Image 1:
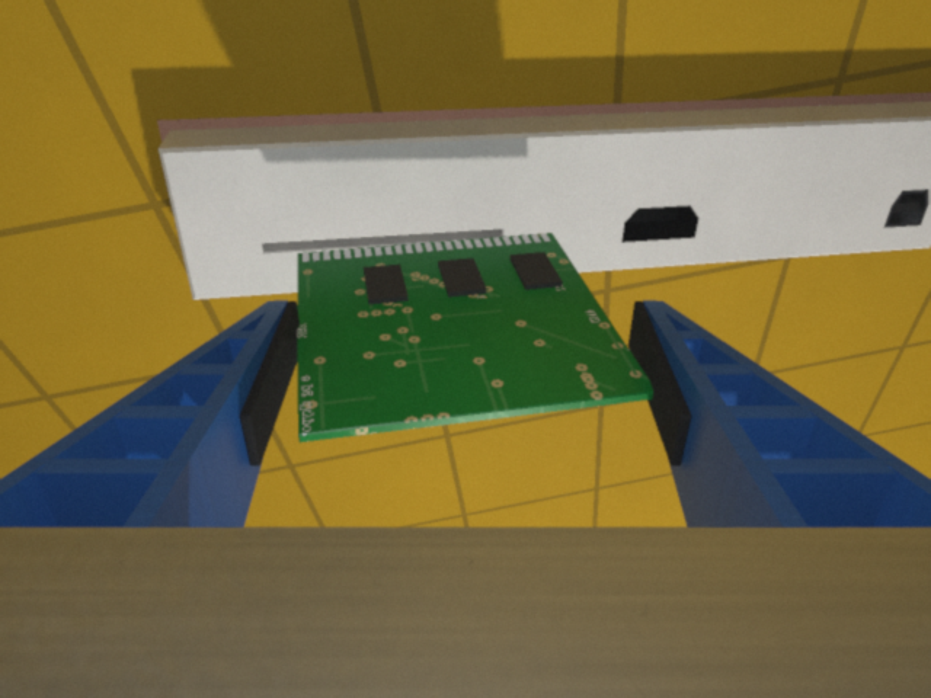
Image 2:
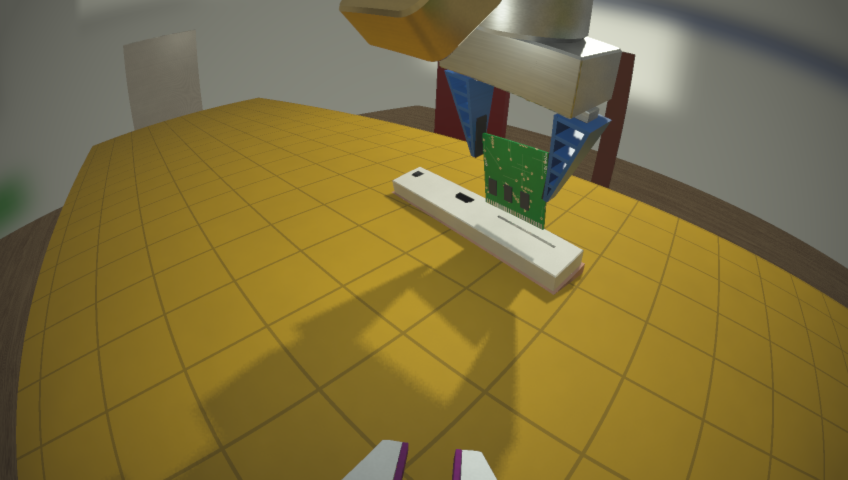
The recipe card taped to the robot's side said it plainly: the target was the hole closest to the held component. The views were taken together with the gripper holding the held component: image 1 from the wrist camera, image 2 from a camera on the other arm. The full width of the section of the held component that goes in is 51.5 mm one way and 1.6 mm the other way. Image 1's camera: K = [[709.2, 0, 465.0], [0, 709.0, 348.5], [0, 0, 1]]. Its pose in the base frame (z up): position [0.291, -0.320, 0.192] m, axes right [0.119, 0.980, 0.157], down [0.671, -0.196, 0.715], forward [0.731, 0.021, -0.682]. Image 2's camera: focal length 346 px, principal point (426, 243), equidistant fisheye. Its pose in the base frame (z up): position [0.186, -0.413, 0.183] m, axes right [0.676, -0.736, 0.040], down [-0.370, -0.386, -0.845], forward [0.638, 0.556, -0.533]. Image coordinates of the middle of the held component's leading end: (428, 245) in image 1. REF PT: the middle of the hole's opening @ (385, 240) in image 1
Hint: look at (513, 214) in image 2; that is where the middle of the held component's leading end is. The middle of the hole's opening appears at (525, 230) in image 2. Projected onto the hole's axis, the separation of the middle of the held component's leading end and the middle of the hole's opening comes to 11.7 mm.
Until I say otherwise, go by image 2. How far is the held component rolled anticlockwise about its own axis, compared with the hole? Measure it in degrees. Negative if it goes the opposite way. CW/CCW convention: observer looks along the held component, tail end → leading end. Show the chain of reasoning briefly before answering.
Across its leading end, its midline runs from (486, 202) to (542, 229)
Matched to the hole, that would run from (487, 202) to (542, 229)
So it's rolled about 0°
Answer: 0
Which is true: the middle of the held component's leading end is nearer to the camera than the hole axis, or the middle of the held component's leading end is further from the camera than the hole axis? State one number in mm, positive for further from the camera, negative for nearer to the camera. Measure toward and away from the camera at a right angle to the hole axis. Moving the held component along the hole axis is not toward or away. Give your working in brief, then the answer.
Image 2: leading end at (513, 214), hole at (525, 230)
Image 1: leading end at (428, 245), hole at (385, 240)
Let g be the gap along the axis, d the offset away from image 2's camera, and s the offset to the right in image 2
s ≈ -8.5 mm
In image 2 it looks 10.4 mm out along the axis: 0.78 g + 0.63 d + 0.01 s = 10.4
In image 1 it looks 8.3 mm across the axis (right is positive): 0.54 d - 0.84 s = 8.3
Solving: g = 11.7 mm, d = 2.1 mm
Answer: 2.1
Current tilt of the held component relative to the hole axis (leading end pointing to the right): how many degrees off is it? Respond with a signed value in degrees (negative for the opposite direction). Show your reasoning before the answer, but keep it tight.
Leading end at (513, 214)
50 mm back along its center line: (513, 146)
If it were straight, that would be at (513, 148)
The difference has a component of 0.4 px to the right
At about 1.63 px/mm, that's 0.4 / 1.63 = 0.2 mm
Its tail end leans asin(0.2 / 50) = 0° that way
Answer: 0
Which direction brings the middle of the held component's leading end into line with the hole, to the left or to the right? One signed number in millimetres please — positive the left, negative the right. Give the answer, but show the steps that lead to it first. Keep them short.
Leading end at (513, 214), hole at (525, 230)
Gap along the axis ≈ 11.7 mm
Pushed straight in, it lands at (513, 228)
Its miss has a component of 12.0 px to the left
Scale that way ≈ 1.41 px/mm
Offset = 12.0 / 1.41 = 8.5 mm
Answer: -8.5
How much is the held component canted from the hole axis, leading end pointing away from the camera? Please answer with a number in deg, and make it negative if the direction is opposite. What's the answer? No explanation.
-3
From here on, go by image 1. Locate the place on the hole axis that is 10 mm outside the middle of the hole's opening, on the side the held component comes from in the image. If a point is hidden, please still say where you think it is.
(388, 260)
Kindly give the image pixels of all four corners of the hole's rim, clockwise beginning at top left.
(262, 243), (501, 229), (501, 237), (264, 252)
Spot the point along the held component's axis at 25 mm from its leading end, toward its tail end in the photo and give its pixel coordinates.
(449, 310)
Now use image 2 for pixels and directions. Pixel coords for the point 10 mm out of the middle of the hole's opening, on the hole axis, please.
(525, 219)
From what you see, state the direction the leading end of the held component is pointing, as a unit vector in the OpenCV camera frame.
[0.13, 0.79, 0.61]
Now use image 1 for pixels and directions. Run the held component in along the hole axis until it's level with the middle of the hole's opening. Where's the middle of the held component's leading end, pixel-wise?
(421, 223)
